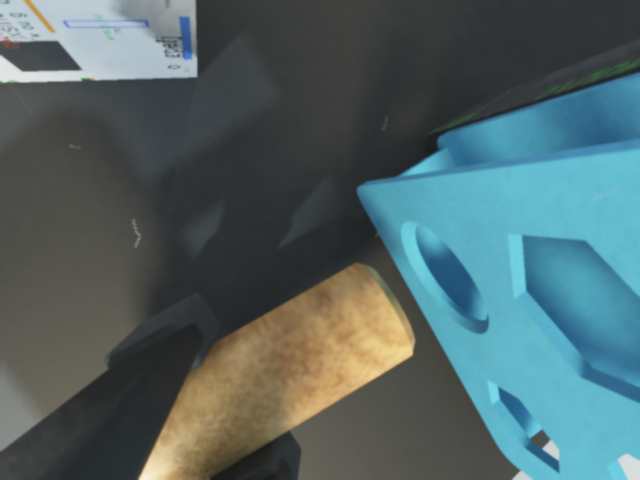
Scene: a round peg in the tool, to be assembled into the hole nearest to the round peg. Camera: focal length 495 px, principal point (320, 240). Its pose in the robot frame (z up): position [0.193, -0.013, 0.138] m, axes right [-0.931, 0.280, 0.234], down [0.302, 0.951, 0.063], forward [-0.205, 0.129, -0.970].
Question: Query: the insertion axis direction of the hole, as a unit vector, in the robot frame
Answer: [-0.97, -0.24, 0.00]

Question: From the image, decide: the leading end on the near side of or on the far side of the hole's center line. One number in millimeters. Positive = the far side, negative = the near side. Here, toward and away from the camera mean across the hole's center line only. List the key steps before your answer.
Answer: Leading end at (389, 304), hole at (441, 277)
Gap along the axis ≈ 12.6 mm
Pushed straight in, it lands at (432, 275)
Its miss has a component of 6.4 px to the far side
Scale that way ≈ 1.37 px/mm
Offset = 6.4 / 1.37 = 4.7 mm
Final answer: 4.7

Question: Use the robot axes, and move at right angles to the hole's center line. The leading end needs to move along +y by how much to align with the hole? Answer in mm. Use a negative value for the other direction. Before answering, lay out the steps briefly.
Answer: Move toward the bottom of the picture ≈ 1.6 mm, along [-0.23, 0.90, 0.36]
Move to the far side ≈ -4.7 mm, along [-0.09, 0.35, -0.93]
y: 1.6 × 0.9 + -4.7 × 0.35 = -0.2 mm
Final answer: -0.2

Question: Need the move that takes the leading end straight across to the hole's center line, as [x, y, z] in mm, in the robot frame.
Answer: [0.1, -0.2, 4.9]

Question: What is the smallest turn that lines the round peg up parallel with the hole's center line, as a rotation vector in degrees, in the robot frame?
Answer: [1, -3, 3]

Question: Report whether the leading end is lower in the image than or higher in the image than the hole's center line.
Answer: Higher

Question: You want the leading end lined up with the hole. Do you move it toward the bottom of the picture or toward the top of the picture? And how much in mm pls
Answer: Down, 1.6 mm

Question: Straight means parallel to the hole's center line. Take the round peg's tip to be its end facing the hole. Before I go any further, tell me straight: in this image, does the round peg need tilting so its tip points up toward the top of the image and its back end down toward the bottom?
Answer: Yes

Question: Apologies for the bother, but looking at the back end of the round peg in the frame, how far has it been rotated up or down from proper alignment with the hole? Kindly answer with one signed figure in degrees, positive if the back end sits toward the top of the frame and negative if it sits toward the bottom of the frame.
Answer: +3°
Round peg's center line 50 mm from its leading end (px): (197, 417)
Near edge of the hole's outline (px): (459, 266)
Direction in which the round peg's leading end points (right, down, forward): [0.87, -0.48, 0.13]
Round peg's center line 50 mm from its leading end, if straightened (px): (202, 430)
